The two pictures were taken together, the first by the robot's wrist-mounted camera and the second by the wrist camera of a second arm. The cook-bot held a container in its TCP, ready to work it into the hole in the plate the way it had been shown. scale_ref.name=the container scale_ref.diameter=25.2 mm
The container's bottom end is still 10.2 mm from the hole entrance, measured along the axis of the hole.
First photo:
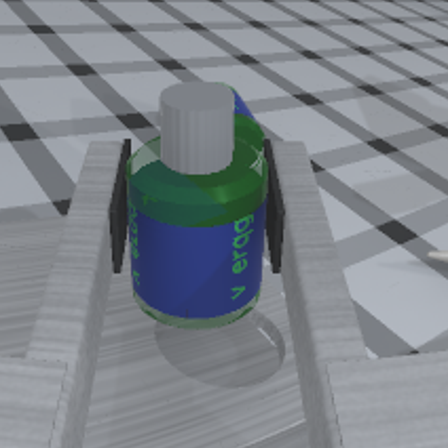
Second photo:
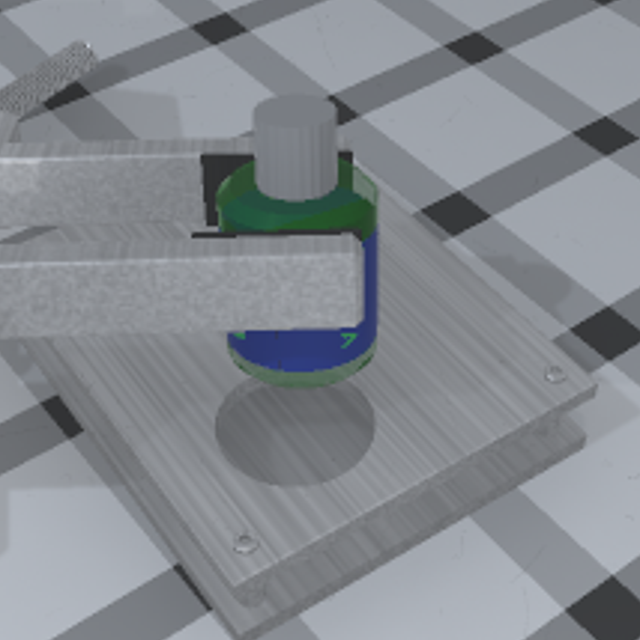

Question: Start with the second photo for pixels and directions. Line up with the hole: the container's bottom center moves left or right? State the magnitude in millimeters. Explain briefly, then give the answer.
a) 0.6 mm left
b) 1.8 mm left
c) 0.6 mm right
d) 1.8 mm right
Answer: Bottom at (303, 352), hole at (295, 423)
Gap along the axis ≈ 10.2 mm
Pushed straight in, it lands at (304, 392)
Its miss has a component of 10.1 px right
Scale that way ≈ 5.75 px/mm
Offset = 10.1 / 5.75 = 1.8 mm
=> b
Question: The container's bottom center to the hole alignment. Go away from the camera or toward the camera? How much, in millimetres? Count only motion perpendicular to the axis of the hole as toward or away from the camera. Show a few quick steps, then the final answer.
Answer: The second photo: bottom at (303, 352), hole at (295, 423)
The first photo: bottom at (196, 293), hole at (220, 338)
Let g be the gap along the axis, d the offset away from the second photo's camera, and s the offset to the right in the second photo
s ≈ 1.8 mm
In the second photo it looks 12.1 mm out along the axis: 0.65 g + 0.76 d = 12.1
In the first photo it looks 7.4 mm out along the axis: 0.73 g - 0.17 d + 0.66 s = 7.4
Solving: g = 10.2 mm, d = 7.2 mm
=> toward, 7.2 mm
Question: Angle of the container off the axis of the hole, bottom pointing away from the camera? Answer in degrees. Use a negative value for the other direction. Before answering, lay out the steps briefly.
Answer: If it were straight, the container would be seen about 44° from end-on
It's seen about 55° from end-on
Its tail end leans 55 - 44 = 11° away from the camera, so its bottom points toward the camera
=> -11
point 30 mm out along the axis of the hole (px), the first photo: (257, 227)
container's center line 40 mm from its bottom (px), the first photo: (197, 117)
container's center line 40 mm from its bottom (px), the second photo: (295, 136)
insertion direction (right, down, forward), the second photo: [-0.01, 0.68, 0.73]
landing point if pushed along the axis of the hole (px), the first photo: (186, 328)
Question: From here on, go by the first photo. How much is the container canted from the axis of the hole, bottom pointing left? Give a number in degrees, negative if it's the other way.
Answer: -11
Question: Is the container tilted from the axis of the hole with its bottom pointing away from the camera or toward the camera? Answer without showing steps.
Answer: away
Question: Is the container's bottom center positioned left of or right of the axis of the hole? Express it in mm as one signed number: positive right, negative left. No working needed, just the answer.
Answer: -7.4
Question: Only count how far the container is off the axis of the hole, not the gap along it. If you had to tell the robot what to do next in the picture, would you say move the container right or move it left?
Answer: I'd say move it right.
